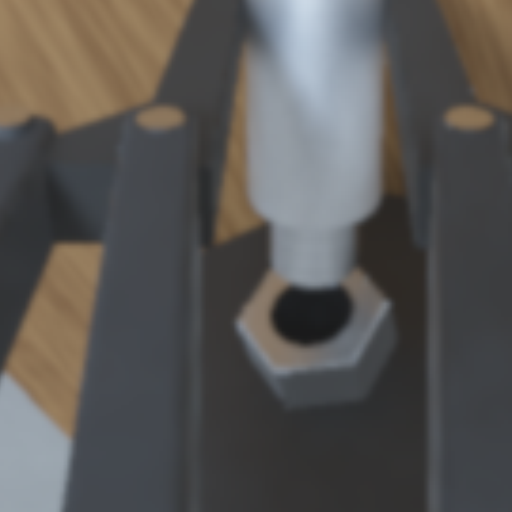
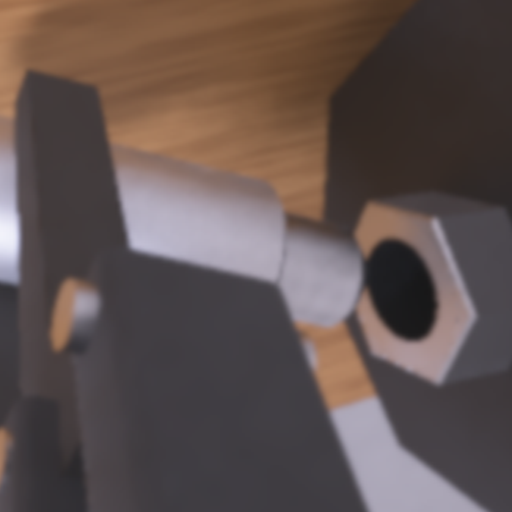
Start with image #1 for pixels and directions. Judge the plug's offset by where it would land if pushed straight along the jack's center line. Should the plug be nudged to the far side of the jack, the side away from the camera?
No
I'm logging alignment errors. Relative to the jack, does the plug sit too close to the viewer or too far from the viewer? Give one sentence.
It sits too far from the viewer.
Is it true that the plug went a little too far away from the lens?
Yes
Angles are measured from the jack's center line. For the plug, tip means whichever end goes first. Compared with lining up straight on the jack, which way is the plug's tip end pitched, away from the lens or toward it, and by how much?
Toward the lens, 16°
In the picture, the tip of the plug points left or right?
left
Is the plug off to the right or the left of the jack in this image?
The right
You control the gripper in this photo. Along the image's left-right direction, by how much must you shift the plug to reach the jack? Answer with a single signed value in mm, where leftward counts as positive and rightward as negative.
+2 mm
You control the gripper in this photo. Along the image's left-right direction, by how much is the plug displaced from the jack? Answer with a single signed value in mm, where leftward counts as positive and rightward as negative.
-2 mm
